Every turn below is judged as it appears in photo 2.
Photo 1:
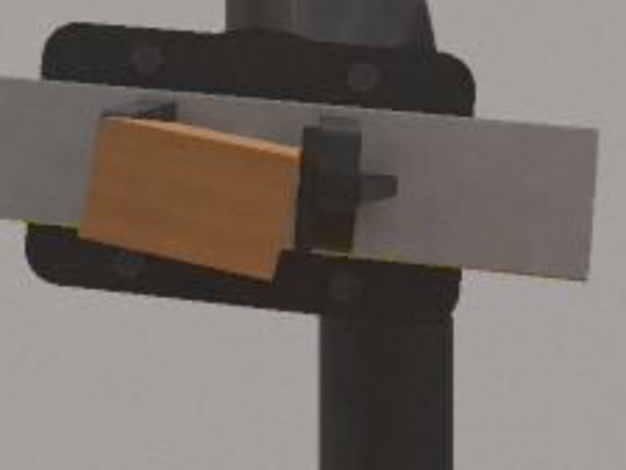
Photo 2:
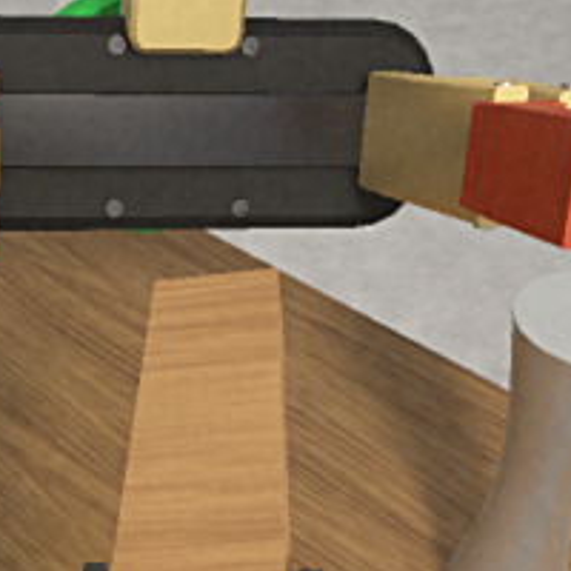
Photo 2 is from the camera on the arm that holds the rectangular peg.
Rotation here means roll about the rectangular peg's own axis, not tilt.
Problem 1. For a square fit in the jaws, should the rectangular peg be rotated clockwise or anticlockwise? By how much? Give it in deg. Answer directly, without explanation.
Clockwise, 7 degrees
